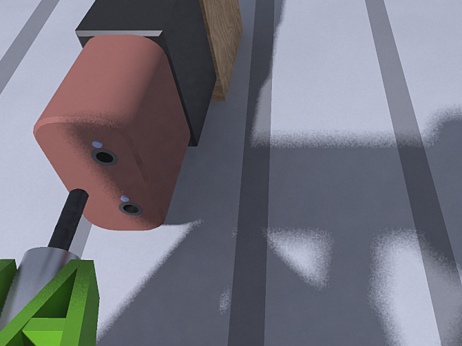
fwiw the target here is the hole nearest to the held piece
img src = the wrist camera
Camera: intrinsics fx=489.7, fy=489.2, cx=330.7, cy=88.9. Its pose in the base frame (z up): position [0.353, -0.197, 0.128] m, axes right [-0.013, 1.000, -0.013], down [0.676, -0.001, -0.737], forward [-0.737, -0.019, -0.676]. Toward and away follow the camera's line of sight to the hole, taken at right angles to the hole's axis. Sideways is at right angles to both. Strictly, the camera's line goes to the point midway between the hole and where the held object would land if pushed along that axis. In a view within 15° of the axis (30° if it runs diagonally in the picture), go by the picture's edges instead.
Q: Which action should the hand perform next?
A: Tilt the held piece's back end 3.4° left, pivoting on its tip. Move the held piece 2 mm right and 5 mm to the far side. Then guide it straight in.
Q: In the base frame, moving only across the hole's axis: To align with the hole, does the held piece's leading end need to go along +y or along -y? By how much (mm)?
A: -y, 1 mm
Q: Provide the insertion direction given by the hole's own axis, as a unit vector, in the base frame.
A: [-1.00, 0.00, 0.00]
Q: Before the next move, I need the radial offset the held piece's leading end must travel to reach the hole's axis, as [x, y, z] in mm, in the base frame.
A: [0.0, -1.4, -5.1]
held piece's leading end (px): (80, 192)
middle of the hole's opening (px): (104, 157)
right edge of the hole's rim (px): (113, 160)
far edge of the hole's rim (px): (102, 161)
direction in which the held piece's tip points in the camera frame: [-0.03, -0.70, 0.71]
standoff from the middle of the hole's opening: 13 mm
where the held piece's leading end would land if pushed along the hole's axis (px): (103, 142)
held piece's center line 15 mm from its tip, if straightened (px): (46, 264)
